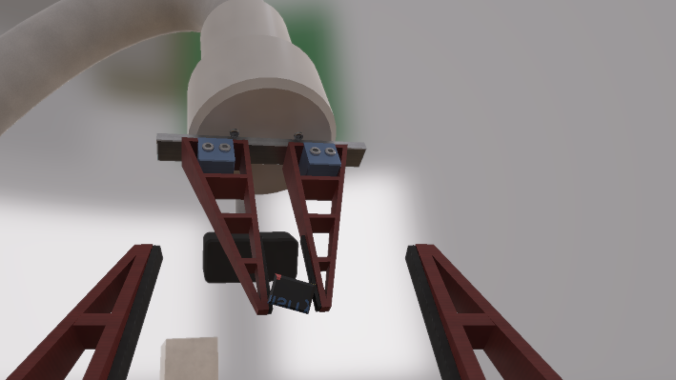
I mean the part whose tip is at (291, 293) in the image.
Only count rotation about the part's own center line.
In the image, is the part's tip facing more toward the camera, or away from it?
Toward
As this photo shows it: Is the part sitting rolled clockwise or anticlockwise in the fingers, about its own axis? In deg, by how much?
18 degrees clockwise
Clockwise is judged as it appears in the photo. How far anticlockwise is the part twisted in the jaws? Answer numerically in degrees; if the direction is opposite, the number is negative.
-18
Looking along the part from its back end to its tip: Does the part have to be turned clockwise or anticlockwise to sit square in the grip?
Clockwise
